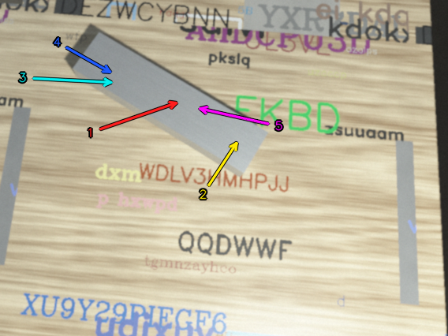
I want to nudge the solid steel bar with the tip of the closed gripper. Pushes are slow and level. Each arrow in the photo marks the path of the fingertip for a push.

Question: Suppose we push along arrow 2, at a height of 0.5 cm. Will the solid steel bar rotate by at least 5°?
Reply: Yes.
